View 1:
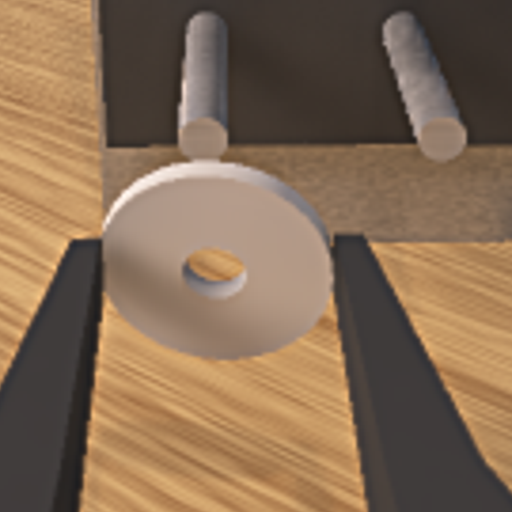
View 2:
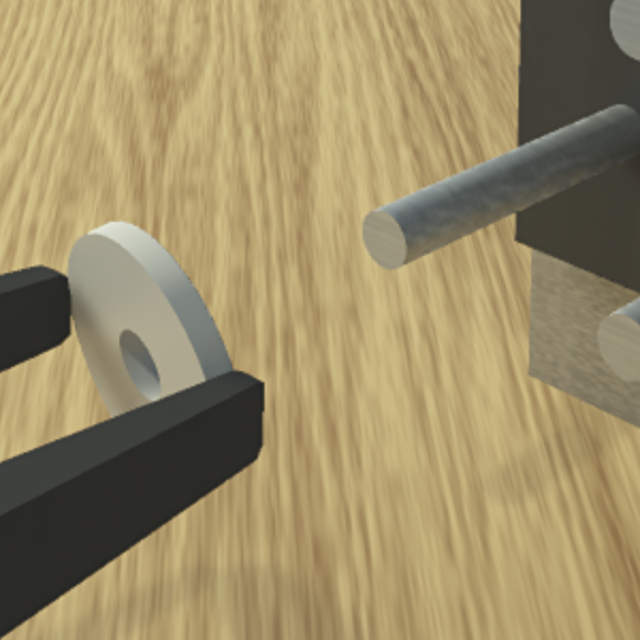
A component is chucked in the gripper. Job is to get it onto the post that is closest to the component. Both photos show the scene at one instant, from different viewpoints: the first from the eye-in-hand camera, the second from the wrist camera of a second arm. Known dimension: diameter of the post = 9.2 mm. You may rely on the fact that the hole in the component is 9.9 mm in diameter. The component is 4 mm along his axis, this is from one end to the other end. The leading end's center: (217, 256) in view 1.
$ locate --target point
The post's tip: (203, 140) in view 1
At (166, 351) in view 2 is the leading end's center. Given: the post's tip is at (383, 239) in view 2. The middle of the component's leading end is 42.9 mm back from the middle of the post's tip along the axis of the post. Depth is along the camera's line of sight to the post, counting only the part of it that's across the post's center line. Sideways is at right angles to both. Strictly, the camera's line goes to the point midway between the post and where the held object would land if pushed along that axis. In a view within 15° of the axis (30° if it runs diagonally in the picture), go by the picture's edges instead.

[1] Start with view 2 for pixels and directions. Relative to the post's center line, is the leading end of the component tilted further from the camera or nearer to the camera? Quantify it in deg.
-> Nearer, 10°
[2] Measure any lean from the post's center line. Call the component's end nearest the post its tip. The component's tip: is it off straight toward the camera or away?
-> Toward, by 10°.
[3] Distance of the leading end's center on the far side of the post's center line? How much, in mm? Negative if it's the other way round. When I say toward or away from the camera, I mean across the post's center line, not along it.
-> -2.4
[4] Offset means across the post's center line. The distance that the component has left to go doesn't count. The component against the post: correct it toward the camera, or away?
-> away
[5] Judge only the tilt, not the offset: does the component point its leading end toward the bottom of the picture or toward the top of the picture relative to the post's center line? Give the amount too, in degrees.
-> Up, 3°
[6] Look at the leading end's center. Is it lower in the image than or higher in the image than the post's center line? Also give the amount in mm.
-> Lower, 1.5 mm
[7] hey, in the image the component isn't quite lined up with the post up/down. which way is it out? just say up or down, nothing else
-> down
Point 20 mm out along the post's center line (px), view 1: (201, 189)
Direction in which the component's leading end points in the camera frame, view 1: [0.08, -0.64, 0.76]
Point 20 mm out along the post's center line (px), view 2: (283, 285)
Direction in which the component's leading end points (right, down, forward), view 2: [0.76, -0.29, 0.58]
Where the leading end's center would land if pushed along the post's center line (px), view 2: (397, 245)
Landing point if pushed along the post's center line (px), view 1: (218, 139)
